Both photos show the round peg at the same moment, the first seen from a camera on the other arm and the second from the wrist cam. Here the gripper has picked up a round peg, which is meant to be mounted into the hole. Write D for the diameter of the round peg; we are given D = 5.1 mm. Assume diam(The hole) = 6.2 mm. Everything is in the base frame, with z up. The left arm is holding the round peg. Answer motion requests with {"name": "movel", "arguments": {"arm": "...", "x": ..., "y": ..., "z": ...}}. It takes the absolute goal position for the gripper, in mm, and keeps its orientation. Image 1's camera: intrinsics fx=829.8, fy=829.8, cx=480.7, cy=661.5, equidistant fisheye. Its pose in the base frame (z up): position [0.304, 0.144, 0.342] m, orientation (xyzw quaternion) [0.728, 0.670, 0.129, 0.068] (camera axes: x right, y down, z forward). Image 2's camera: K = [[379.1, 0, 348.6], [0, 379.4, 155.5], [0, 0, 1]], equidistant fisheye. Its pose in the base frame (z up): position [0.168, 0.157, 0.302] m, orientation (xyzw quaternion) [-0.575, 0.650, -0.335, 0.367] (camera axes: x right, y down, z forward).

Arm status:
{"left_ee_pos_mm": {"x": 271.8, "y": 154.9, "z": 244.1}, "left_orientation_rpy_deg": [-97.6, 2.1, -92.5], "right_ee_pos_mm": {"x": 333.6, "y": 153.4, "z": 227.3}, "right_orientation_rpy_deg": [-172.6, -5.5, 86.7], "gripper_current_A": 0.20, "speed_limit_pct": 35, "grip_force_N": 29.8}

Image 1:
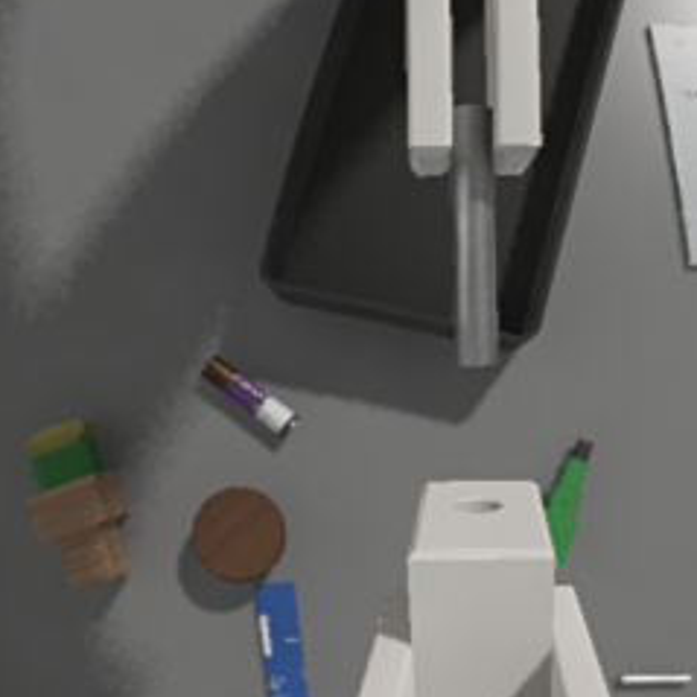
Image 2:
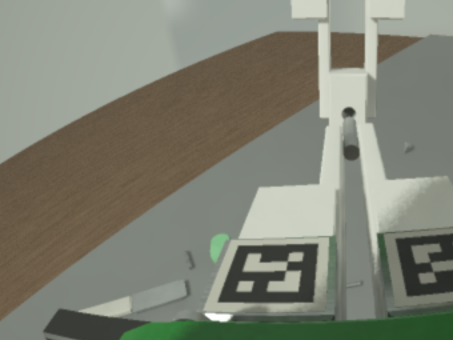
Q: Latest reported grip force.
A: 29.8 N

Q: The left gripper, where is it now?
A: {"x": 271.8, "y": 154.9, "z": 244.1}

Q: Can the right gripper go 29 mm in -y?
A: {"name": "movel", "arguments": {"arm": "right", "x": 333.6, "y": 124.4, "z": 227.3}}

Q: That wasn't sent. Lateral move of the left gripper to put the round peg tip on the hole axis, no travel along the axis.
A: {"name": "movel", "arguments": {"arm": "left", "x": 271.7, "y": 154.9, "z": 243.7}}
